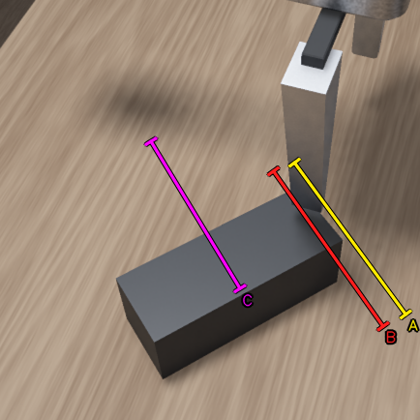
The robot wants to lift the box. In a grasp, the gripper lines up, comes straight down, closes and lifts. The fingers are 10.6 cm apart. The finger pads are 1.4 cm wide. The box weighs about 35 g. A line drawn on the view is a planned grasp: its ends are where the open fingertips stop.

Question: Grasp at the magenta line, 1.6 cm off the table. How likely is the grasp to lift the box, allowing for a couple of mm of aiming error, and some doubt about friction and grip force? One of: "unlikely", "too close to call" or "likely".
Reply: unlikely
